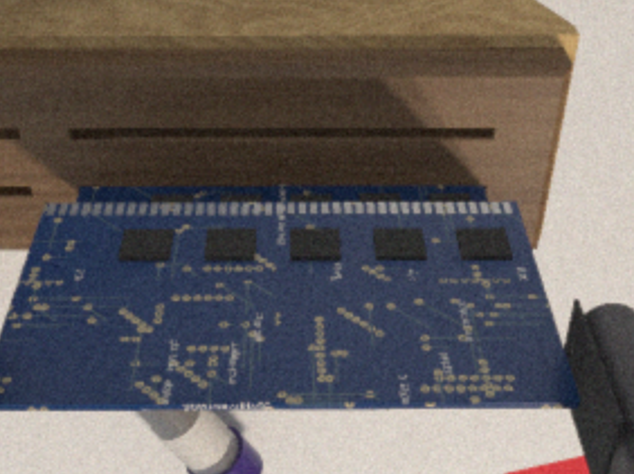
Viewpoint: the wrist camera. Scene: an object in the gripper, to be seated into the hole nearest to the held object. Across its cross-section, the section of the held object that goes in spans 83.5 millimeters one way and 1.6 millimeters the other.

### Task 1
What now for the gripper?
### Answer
It's lined up and straight, so guide it straight in.

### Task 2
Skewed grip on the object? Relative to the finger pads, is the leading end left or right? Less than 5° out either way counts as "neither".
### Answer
neither
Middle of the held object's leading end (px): (281, 205)
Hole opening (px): (281, 134)
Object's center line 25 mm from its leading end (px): (280, 290)
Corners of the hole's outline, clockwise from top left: (75, 129), (487, 128), (485, 138), (77, 139)
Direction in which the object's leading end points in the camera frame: [-0.01, -0.67, 0.75]
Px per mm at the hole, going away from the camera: 4.6
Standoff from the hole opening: 26.6 mm
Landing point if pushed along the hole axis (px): (282, 134)
